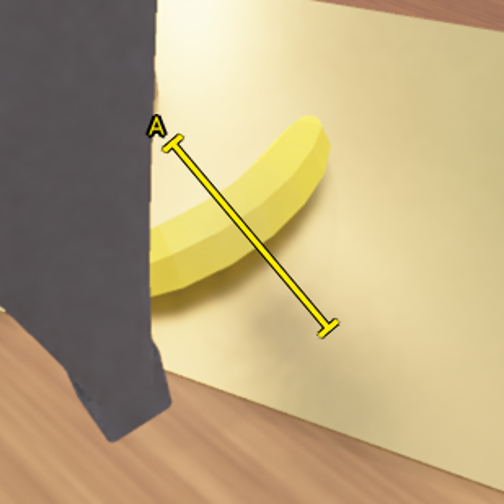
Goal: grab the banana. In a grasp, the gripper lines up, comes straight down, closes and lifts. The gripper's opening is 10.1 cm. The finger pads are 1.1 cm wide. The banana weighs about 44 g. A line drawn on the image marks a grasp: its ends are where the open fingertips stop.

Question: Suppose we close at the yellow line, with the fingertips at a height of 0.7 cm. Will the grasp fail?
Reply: No.
